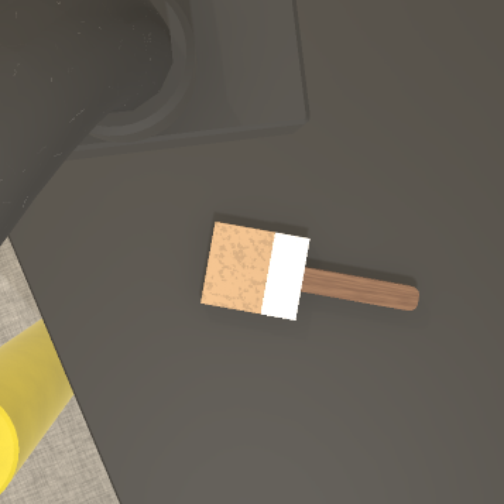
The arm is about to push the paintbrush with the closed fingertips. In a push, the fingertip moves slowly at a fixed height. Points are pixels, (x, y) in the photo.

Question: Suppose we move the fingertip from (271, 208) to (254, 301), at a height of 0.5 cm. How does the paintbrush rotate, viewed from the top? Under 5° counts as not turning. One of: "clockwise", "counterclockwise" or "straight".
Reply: counterclockwise
